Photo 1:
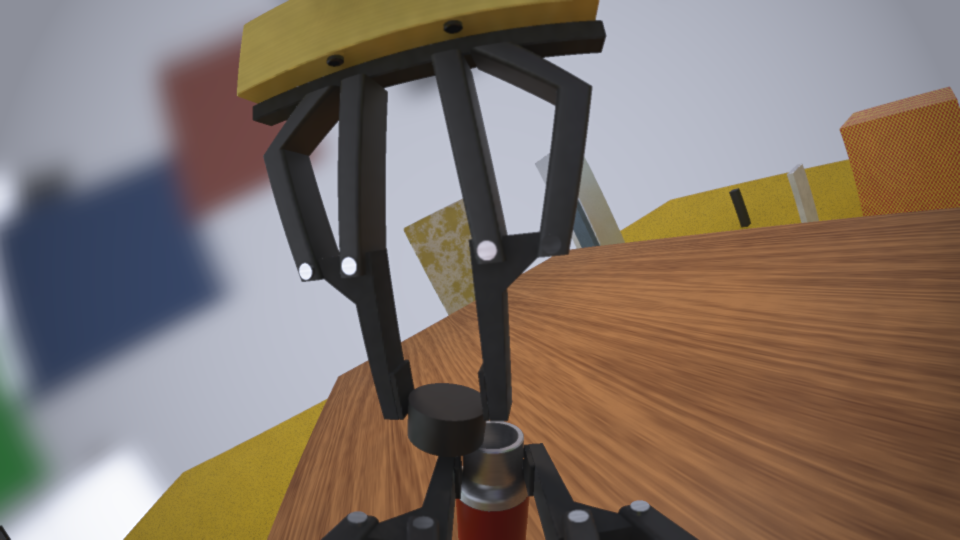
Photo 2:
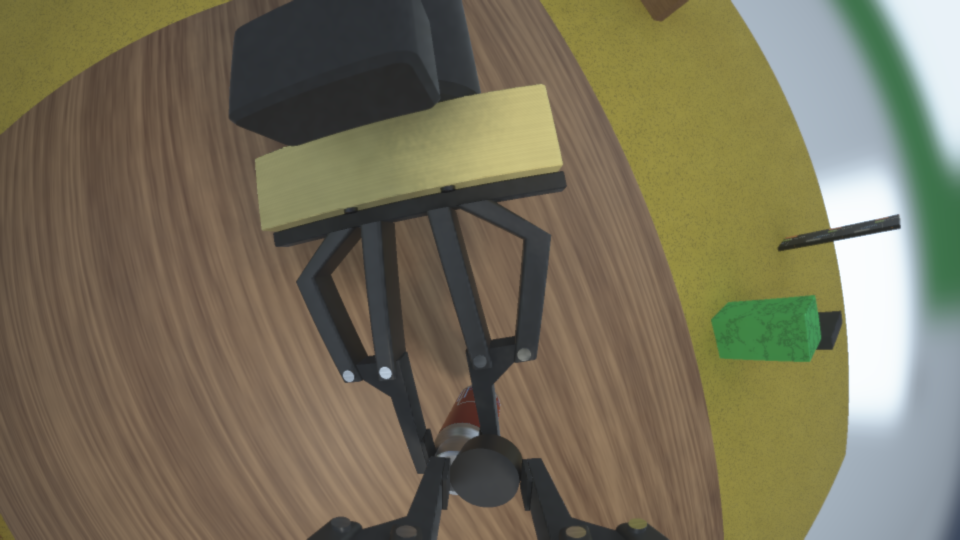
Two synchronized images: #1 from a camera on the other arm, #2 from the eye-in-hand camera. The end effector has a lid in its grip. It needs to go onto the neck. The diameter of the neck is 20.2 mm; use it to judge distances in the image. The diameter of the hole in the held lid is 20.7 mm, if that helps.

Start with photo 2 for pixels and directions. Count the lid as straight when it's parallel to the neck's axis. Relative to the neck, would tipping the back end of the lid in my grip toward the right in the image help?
Yes

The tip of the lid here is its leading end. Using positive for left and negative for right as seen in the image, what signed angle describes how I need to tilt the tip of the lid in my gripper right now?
6.6°

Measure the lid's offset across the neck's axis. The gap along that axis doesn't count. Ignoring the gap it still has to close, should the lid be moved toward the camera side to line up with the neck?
No

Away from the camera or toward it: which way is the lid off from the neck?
toward

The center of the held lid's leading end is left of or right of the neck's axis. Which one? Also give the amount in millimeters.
right, 12 mm
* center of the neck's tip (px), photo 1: [492, 435]
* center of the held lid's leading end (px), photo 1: [445, 435]
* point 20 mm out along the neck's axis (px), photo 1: [493, 379]
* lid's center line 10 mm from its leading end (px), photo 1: [448, 407]
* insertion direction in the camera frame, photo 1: [0.01, 0.99, 0.12]
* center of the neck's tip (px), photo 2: [455, 474]
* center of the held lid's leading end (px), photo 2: [490, 462]
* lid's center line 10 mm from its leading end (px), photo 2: [485, 475]
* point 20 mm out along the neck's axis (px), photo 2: [445, 502]
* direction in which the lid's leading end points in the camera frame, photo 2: [0.21, 0.03, 0.98]
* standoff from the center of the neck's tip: 4 mm
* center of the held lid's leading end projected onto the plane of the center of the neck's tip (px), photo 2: [491, 458]
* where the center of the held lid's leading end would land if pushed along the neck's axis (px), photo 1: [446, 444]
